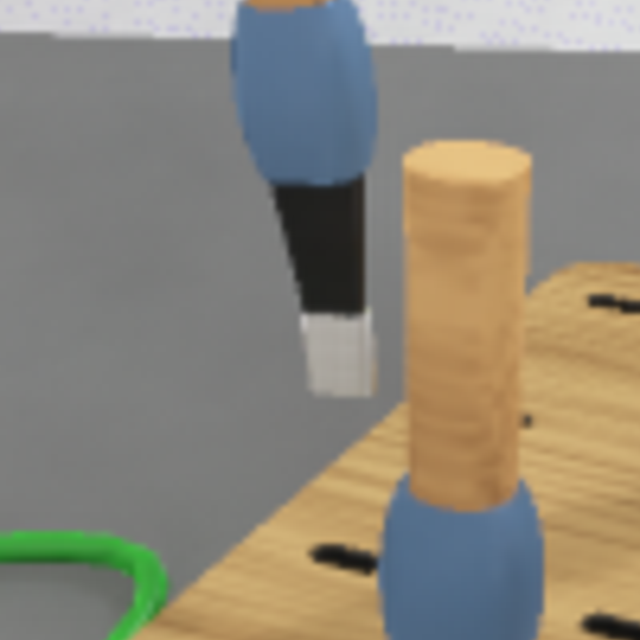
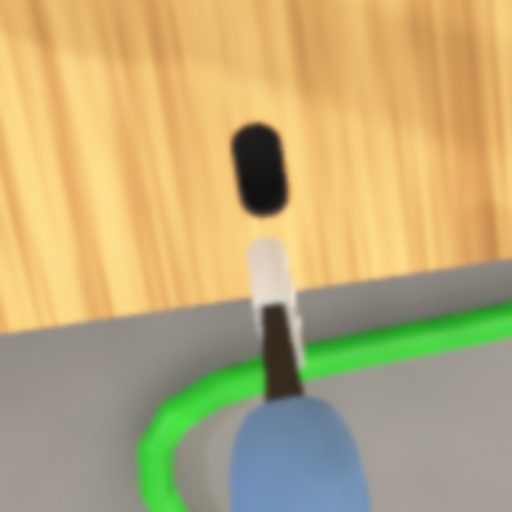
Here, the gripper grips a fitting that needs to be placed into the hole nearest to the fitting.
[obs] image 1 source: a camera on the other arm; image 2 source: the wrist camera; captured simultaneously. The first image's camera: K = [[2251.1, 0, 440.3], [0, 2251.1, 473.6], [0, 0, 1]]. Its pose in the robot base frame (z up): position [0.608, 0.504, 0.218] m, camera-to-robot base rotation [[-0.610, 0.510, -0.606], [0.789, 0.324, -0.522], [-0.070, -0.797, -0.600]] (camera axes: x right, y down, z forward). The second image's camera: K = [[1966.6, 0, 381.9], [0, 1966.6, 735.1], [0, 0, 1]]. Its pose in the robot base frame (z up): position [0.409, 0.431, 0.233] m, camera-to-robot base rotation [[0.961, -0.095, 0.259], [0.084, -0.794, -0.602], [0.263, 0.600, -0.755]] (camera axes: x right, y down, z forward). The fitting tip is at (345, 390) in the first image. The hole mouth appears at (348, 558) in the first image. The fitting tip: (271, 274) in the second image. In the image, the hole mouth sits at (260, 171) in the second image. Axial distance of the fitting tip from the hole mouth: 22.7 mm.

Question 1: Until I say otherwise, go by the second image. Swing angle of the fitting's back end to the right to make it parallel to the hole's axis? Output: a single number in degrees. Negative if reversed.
-0.8

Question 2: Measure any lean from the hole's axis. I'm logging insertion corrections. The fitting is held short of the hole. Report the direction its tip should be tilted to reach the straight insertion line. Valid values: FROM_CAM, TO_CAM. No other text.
FROM_CAM
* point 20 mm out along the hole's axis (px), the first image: (345, 411)
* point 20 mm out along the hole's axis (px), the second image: (270, 260)
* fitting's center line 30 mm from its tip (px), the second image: (299, 480)
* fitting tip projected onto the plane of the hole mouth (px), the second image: (259, 172)
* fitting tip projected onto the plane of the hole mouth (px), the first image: (347, 558)
